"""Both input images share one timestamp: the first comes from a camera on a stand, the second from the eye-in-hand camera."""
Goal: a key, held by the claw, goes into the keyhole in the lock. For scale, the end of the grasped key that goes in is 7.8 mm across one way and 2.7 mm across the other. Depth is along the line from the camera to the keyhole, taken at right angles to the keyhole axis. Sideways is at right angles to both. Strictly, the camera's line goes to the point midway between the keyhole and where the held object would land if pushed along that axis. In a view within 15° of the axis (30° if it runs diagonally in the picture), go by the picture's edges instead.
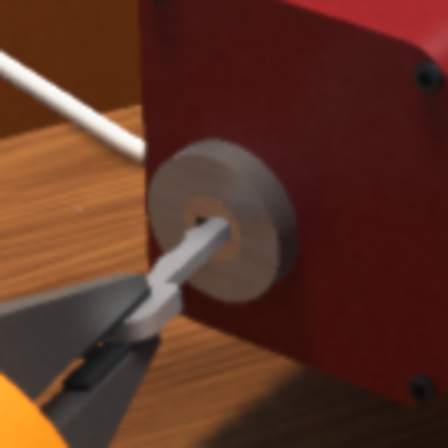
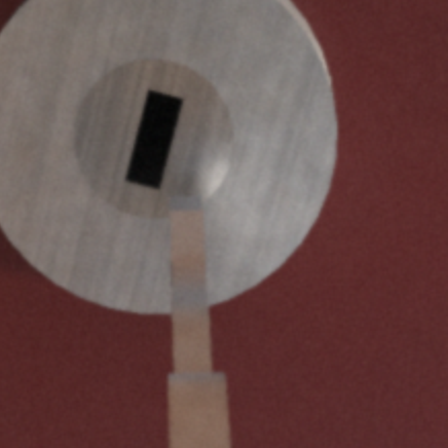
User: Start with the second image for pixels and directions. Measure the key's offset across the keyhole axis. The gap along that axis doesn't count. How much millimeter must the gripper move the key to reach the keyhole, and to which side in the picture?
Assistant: 2.8 mm to the left

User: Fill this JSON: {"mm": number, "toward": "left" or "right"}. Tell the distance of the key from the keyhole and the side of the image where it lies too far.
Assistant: {"mm": 2.8, "toward": "right"}

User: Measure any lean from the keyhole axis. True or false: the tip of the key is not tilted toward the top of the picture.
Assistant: False

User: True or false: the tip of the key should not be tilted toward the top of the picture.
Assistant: True

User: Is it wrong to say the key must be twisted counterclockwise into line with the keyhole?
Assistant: Yes

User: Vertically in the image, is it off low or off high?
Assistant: Low

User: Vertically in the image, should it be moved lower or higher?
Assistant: Higher

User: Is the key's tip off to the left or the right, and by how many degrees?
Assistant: The left, 3°

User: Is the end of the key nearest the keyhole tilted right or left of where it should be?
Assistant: left

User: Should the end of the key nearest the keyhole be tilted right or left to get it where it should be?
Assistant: right
